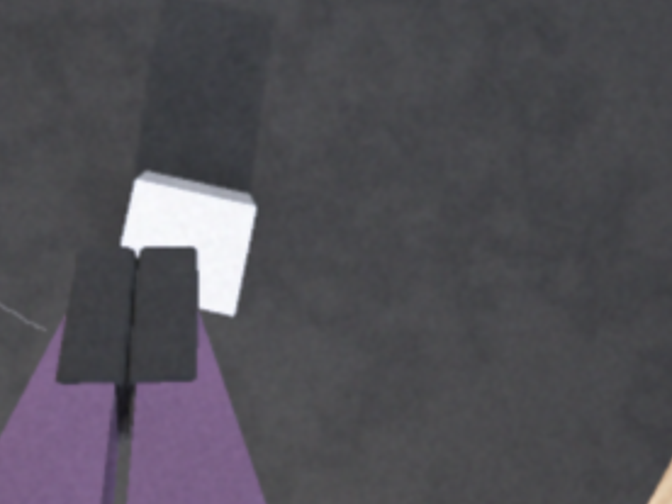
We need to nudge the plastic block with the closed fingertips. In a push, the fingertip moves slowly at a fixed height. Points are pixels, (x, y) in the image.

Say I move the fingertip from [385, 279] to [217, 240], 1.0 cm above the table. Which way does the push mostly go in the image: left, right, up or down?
left

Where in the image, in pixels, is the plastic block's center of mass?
[186, 237]

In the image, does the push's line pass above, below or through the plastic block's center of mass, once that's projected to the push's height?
Through it

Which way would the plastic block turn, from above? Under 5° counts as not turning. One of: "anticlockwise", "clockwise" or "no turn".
no turn
